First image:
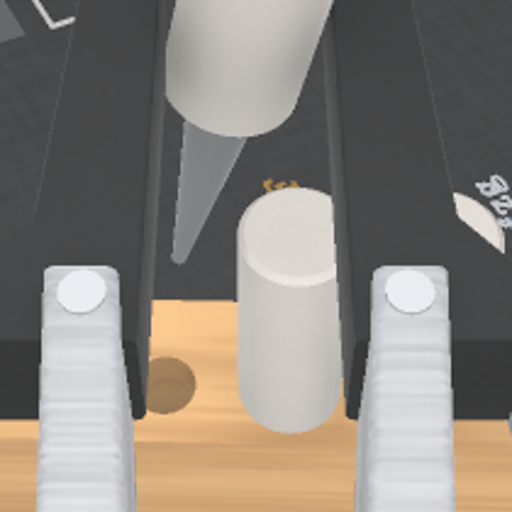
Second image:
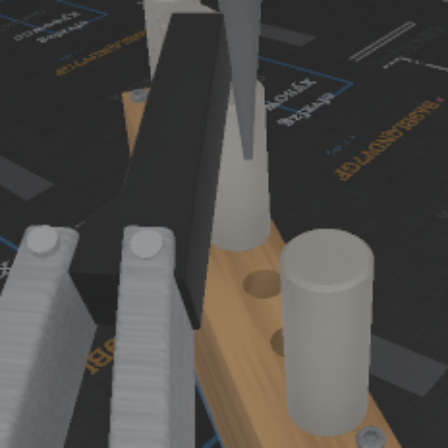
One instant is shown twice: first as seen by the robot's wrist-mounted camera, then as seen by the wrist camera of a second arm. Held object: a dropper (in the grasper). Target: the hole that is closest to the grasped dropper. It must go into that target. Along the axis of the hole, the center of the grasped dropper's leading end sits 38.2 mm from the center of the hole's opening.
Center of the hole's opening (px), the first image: [164, 385]
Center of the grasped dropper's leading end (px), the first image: [178, 258]
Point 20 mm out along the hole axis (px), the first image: [159, 324]
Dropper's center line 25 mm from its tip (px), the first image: [205, 166]
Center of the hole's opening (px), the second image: [263, 283]
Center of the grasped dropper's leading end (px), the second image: [248, 158]
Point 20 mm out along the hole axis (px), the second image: [260, 225]
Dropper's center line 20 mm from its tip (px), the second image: [243, 79]
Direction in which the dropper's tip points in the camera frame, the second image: [0.01, 0.95, 0.31]
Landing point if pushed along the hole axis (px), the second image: [255, 275]
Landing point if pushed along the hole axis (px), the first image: [186, 381]
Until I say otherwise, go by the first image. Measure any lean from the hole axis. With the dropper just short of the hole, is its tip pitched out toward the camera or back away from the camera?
Back away from the camera
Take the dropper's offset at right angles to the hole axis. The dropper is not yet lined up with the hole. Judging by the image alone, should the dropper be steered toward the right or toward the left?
Toward the left
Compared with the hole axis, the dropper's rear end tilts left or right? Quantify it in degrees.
Right, 10°
